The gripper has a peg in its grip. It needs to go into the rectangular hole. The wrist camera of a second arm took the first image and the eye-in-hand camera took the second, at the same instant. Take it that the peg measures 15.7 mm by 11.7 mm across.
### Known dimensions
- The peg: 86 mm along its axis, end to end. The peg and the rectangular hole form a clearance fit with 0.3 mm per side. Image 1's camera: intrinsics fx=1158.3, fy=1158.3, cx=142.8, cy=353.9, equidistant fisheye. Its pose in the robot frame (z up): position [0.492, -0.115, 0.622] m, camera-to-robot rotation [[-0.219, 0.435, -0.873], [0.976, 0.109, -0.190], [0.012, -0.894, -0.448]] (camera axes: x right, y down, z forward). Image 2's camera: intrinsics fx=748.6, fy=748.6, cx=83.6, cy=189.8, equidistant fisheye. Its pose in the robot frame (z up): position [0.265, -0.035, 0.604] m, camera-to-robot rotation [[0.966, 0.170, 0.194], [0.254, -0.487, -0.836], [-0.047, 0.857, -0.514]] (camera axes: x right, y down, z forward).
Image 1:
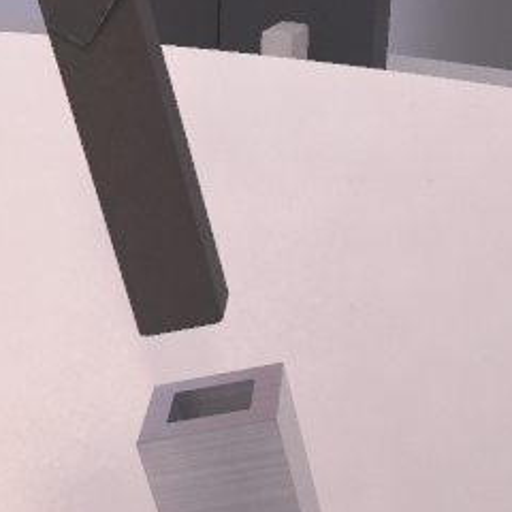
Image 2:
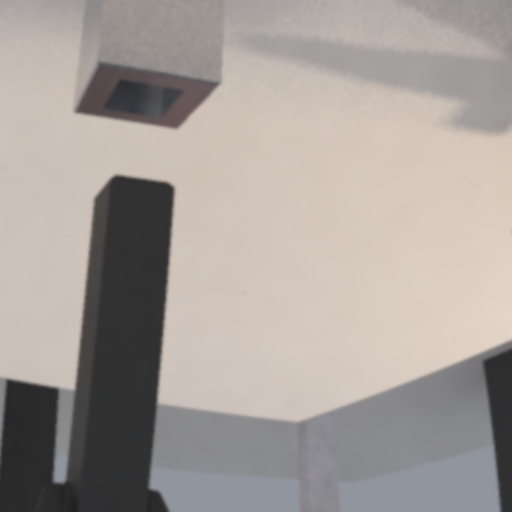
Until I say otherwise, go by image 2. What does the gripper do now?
It's lined up and straight, so push it straight in.
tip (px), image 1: x=186, y=319
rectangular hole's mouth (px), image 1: x=211, y=400
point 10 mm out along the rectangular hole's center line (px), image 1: x=198, y=354
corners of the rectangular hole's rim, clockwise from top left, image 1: x=174, y=392, x=255, y=378, x=250, y=408, x=165, y=423
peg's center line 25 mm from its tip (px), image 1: x=150, y=193
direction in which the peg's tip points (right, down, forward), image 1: [0.27, 0.88, 0.39]
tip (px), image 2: x=133, y=187
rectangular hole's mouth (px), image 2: x=141, y=99
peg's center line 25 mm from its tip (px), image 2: x=121, y=322
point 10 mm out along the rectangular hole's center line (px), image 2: x=137, y=149
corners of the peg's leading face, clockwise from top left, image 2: x=115, y=174, x=168, y=182, x=149, y=199, x=101, y=192
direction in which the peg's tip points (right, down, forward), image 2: [0.10, -0.96, 0.25]
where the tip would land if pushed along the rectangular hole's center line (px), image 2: x=140, y=100
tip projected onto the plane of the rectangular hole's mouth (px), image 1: x=210, y=400
